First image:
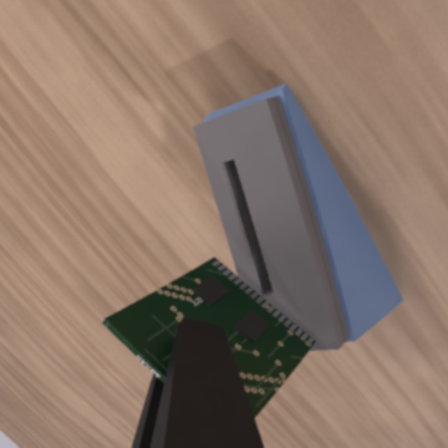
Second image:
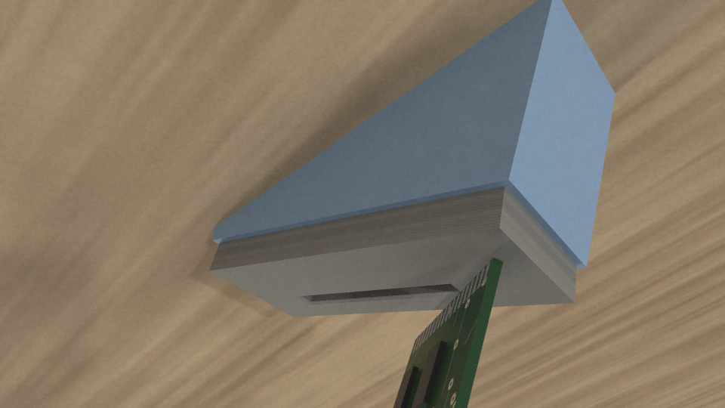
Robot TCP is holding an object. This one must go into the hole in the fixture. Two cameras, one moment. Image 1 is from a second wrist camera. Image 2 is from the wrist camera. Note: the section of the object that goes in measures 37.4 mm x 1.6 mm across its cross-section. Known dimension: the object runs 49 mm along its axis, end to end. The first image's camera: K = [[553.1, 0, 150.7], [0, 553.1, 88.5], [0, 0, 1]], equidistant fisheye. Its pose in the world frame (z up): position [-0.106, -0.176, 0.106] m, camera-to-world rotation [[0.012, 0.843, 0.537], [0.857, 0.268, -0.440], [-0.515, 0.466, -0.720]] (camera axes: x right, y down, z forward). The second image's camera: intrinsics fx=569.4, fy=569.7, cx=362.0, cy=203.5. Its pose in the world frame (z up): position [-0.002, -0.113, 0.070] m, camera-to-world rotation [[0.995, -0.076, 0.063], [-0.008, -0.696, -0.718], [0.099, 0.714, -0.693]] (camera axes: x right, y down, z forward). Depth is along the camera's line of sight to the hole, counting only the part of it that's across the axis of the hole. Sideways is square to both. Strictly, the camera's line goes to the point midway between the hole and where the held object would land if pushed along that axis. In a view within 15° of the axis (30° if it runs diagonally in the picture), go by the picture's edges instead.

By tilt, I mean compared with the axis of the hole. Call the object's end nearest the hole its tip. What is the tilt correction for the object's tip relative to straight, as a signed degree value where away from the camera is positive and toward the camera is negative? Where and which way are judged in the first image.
-10°
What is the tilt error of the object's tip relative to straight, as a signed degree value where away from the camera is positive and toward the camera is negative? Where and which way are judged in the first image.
+10°
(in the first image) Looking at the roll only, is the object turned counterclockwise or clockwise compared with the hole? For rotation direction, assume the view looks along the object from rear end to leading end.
counterclockwise
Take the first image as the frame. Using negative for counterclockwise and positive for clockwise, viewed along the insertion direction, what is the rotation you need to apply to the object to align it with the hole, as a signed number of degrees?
+38°
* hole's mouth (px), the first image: (248, 228)
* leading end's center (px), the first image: (263, 300)
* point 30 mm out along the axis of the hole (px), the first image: (177, 263)
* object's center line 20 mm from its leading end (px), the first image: (231, 328)
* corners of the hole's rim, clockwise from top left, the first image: (222, 162), (232, 159), (272, 293), (262, 294)
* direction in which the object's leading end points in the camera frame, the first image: [0.56, -0.02, 0.83]
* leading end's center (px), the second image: (452, 305)
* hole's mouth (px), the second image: (371, 295)
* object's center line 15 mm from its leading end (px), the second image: (429, 385)
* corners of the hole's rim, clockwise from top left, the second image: (299, 297), (449, 285), (460, 293), (310, 303)
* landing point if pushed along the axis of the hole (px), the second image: (455, 287)
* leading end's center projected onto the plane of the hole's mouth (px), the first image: (270, 296)
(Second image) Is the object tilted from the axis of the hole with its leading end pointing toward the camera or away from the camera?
away
